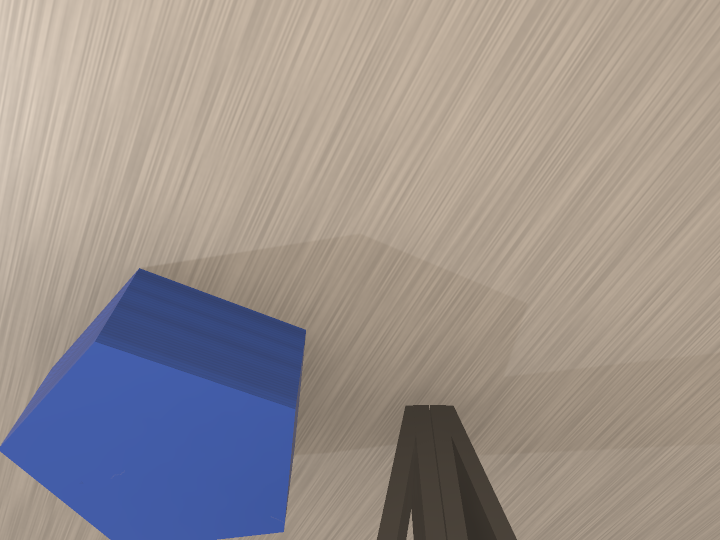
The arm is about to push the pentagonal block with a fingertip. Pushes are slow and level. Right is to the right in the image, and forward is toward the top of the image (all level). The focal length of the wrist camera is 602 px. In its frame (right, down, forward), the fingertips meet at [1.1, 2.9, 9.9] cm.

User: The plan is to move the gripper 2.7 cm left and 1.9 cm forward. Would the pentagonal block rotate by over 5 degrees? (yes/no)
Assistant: yes
